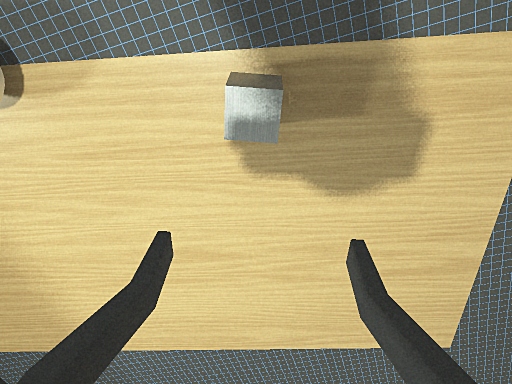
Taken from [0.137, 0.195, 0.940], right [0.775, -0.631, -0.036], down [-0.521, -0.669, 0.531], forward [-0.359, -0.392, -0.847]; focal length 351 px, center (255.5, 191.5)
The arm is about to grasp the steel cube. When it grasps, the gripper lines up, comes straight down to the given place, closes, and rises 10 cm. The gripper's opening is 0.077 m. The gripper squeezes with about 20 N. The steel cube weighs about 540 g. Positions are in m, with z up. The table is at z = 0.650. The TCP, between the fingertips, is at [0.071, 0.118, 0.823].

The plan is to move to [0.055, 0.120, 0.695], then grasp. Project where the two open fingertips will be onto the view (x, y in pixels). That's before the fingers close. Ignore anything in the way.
[196, 142] and [297, 146]

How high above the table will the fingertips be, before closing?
0.045 m

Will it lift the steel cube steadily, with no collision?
No.

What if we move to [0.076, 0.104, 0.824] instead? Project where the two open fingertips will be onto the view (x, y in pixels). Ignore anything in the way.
[202, 258] and [376, 266]

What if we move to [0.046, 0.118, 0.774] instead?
[162, 209] and [295, 215]
